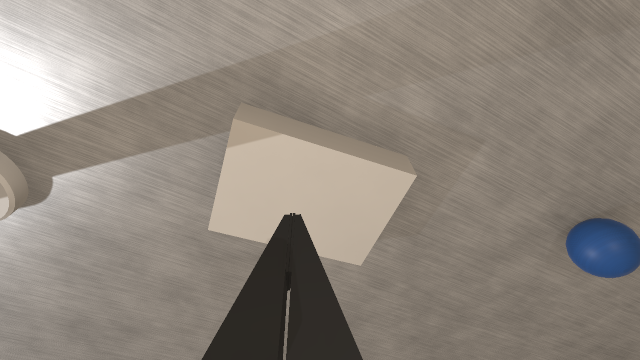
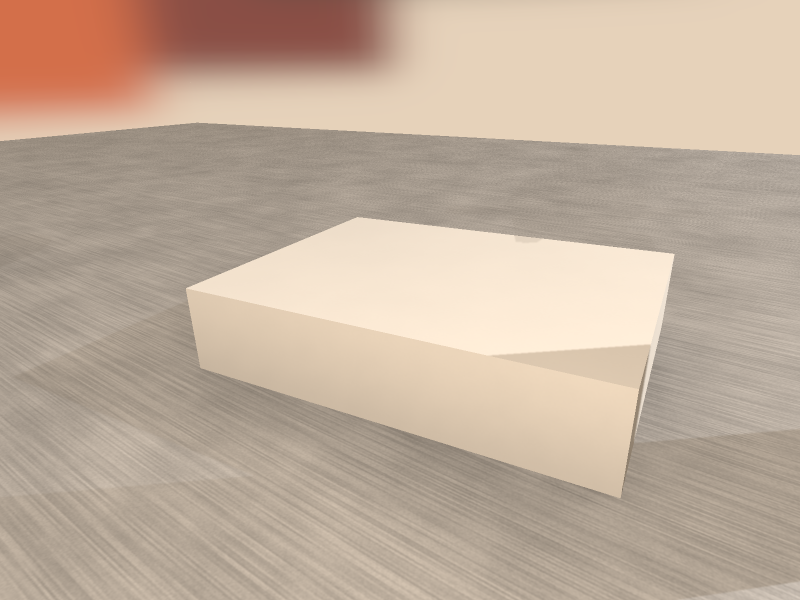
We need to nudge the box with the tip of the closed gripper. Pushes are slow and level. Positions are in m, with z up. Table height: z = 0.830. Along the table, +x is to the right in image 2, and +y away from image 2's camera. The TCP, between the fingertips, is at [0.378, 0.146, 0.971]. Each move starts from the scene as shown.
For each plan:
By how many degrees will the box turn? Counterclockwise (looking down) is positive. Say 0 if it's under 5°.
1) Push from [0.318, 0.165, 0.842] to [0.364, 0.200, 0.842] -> 0
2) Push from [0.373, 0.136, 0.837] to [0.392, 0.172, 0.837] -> 12
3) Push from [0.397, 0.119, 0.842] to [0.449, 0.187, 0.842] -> 32
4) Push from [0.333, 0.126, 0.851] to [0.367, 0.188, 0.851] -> 0
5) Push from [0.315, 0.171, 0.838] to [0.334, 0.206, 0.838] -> -12
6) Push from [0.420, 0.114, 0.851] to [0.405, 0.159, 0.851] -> 12
